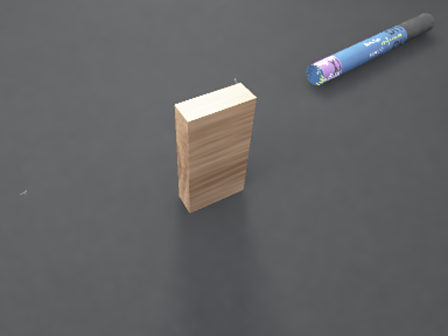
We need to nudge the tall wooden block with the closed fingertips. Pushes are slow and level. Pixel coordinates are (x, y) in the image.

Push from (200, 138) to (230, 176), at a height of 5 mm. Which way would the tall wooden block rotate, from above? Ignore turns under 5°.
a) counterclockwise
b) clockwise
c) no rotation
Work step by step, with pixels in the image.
In the image, it goes mostly down.
The center of mass is at (213, 152). Projected to the push's height, it's at (211, 187).
The push's line passes right of the center of mass.
Pushing down, right of the center of mass, turns it clockwise.
Answer: b
